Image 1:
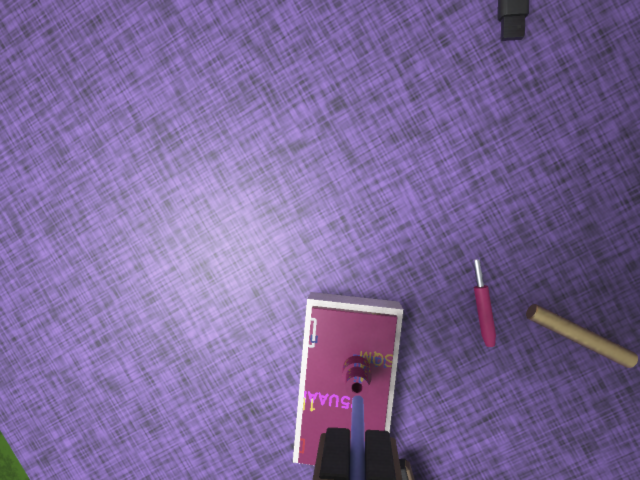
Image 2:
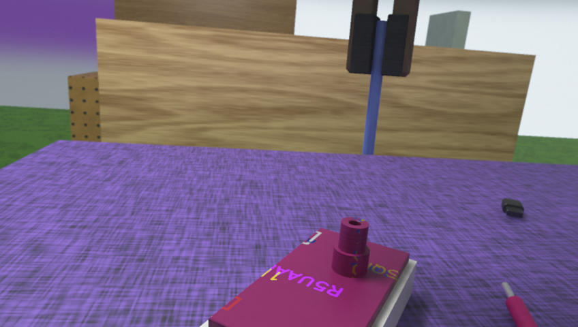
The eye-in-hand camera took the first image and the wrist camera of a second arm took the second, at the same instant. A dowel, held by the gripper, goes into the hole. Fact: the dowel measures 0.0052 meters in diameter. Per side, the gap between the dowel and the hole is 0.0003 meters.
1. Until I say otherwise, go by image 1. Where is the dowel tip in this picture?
[357, 400]
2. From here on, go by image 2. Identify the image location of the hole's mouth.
[355, 222]
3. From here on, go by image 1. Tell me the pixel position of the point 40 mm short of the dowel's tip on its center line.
[357, 458]
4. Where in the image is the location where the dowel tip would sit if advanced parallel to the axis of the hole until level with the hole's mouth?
[356, 371]
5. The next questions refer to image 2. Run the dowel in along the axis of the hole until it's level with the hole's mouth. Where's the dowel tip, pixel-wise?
[359, 215]
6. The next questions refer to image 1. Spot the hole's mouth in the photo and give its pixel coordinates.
[357, 388]
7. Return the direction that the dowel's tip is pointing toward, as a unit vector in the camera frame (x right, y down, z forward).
[0.11, -0.05, 0.99]
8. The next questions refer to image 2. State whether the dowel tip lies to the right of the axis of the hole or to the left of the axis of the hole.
right
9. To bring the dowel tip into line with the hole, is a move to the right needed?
no
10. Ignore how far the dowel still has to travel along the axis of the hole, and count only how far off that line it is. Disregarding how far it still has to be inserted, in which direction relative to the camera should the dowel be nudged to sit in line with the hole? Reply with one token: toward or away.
toward
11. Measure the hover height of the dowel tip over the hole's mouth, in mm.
30.5 mm
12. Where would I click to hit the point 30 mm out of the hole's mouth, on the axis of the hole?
[363, 159]
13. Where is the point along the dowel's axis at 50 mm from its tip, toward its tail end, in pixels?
[381, 39]
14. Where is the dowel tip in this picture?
[367, 153]
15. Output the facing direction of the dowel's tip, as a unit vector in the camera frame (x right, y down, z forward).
[-0.07, 0.97, 0.23]
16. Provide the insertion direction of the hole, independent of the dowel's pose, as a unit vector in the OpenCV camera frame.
[-0.08, 0.96, 0.26]
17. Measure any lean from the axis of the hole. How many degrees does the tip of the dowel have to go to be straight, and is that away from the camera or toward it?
2.0°, away from the camera
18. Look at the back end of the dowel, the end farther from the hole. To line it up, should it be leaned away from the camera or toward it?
Toward it
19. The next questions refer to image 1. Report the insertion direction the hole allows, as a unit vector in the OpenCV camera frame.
[0.09, -0.08, 0.99]
